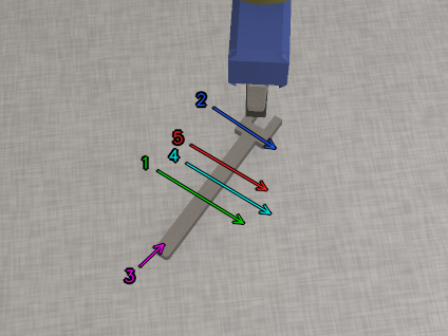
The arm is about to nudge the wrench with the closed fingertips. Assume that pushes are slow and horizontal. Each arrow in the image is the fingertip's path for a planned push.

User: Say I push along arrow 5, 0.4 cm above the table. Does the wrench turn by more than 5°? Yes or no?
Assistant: Yes
